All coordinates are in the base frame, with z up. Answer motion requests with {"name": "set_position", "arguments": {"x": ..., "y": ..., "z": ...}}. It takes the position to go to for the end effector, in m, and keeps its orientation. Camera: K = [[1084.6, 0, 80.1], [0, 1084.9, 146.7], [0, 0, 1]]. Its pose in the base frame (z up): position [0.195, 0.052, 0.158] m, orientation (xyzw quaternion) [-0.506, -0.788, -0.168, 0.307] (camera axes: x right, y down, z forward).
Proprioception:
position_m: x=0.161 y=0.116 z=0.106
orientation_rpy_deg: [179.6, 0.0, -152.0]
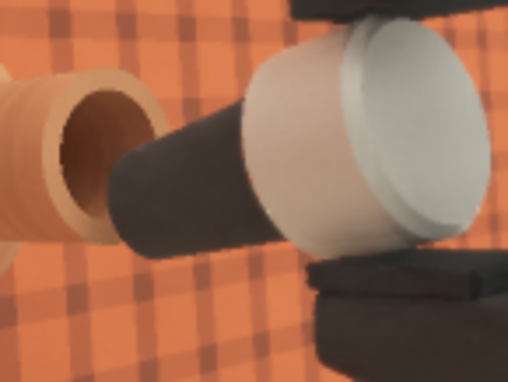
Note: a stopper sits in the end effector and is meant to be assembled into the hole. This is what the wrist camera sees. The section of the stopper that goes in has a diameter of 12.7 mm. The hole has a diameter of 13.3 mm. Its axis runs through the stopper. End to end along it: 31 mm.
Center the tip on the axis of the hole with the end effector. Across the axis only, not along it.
{"name": "set_position", "arguments": {"x": 0.157, "y": 0.114, "z": 0.106}}
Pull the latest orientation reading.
[179.6, 0.0, -152.0]
